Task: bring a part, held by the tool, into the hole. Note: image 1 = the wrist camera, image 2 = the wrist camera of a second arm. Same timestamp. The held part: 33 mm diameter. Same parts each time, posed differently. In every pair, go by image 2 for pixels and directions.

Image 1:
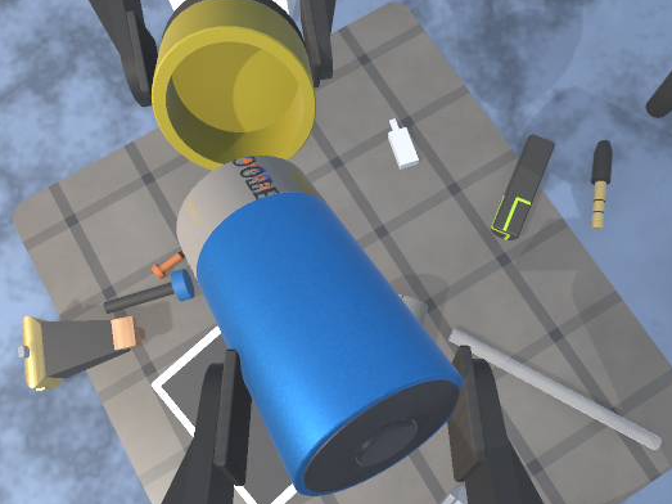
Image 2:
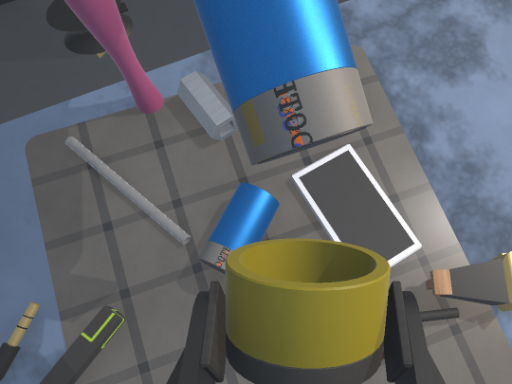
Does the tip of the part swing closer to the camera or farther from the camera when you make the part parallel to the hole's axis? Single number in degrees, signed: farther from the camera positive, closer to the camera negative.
2

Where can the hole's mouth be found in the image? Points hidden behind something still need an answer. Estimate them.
(307, 258)

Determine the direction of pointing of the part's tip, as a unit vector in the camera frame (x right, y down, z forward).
[0.32, 0.93, 0.17]

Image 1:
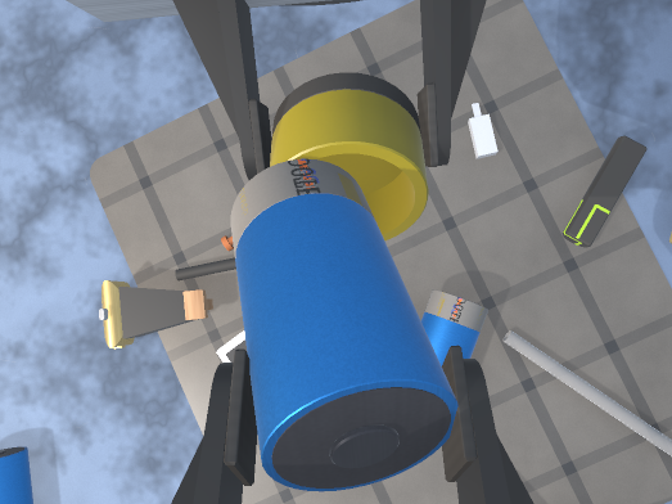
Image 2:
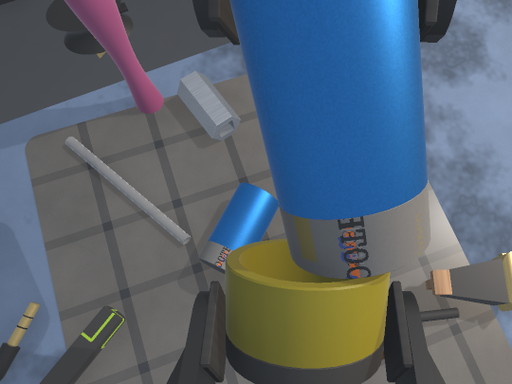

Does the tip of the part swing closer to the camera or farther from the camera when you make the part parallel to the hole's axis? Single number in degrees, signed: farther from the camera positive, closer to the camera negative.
-14

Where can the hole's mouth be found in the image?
(307, 258)

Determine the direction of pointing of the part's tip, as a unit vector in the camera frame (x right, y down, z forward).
[0.19, 0.88, 0.43]

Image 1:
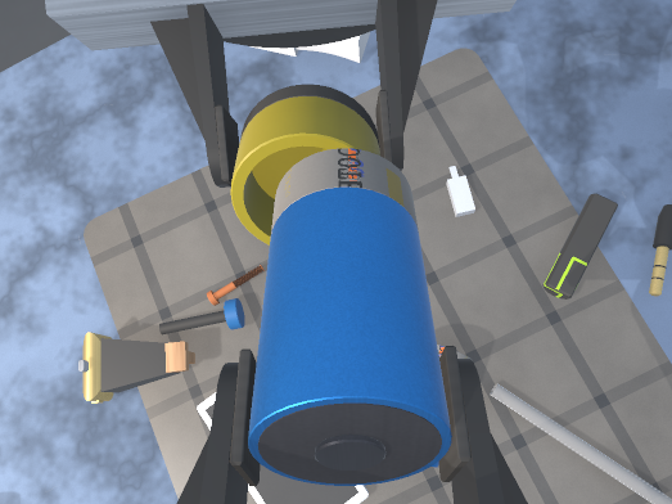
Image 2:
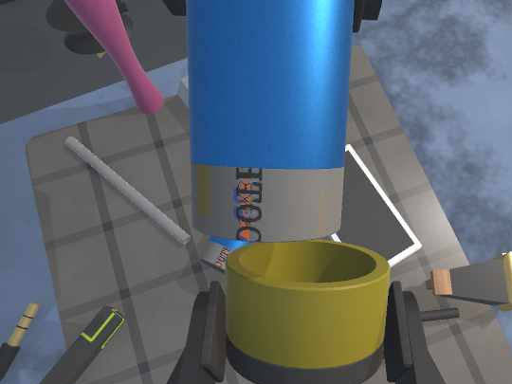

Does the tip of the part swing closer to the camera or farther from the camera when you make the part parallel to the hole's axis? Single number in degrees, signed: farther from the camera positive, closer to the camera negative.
0

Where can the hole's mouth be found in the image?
(307, 258)

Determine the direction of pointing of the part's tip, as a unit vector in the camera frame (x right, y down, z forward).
[-0.04, 0.97, 0.22]

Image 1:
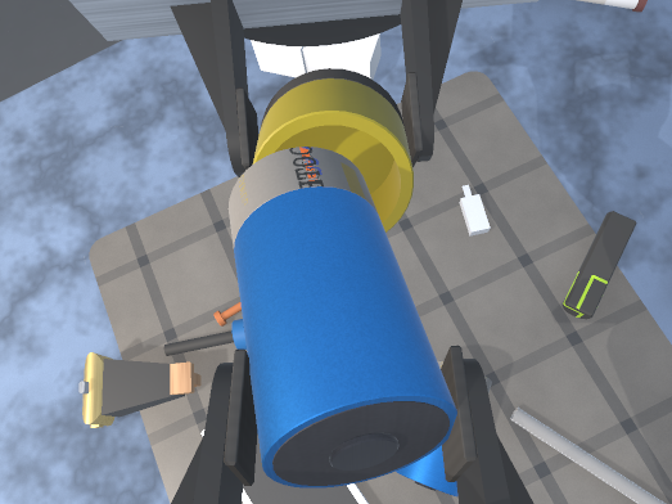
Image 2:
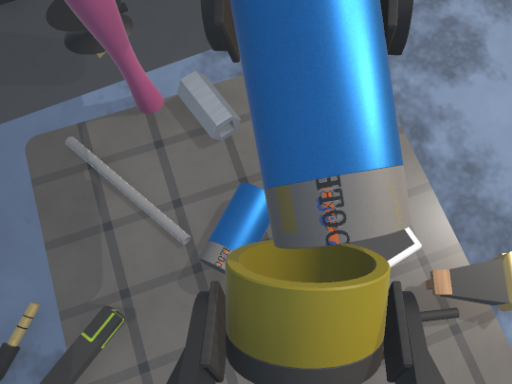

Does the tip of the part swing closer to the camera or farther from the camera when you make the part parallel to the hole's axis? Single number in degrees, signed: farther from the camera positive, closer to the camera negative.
6

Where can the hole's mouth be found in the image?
(307, 258)

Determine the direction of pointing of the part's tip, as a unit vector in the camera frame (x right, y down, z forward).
[0.17, 0.98, 0.10]

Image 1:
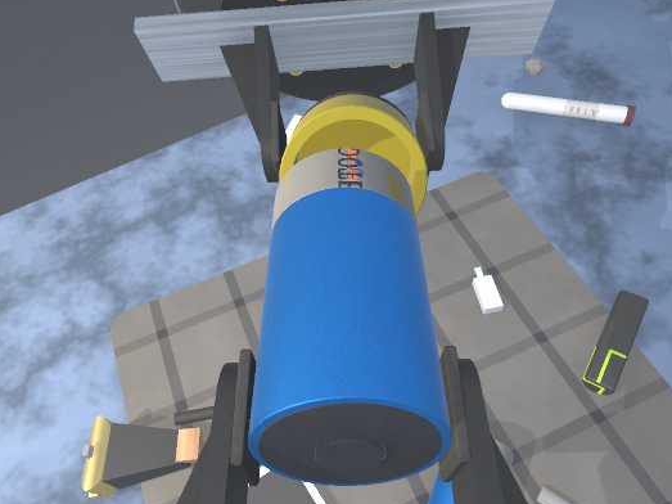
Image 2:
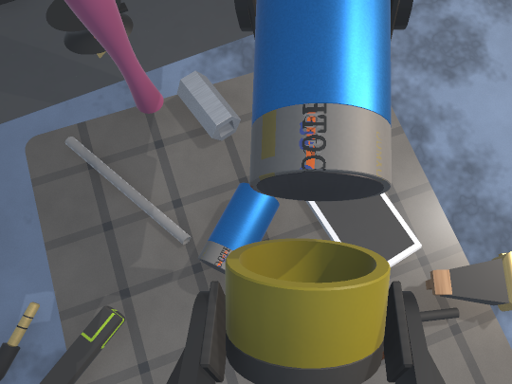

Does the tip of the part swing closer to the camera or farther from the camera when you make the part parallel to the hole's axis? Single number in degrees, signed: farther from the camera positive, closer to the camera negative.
19

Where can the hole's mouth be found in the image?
(307, 258)

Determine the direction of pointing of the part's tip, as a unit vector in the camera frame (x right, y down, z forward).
[-0.02, 0.99, -0.11]
